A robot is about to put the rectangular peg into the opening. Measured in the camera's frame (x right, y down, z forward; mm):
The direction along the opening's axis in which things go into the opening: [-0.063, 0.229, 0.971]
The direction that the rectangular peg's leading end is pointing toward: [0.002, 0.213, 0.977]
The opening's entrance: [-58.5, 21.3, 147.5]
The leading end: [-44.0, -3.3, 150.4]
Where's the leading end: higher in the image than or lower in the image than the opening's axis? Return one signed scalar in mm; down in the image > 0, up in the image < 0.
-24.6
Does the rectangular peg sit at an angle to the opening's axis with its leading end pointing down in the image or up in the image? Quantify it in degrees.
1 degree up
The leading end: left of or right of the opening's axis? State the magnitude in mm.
14.3 mm right
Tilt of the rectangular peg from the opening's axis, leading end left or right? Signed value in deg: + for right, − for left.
4
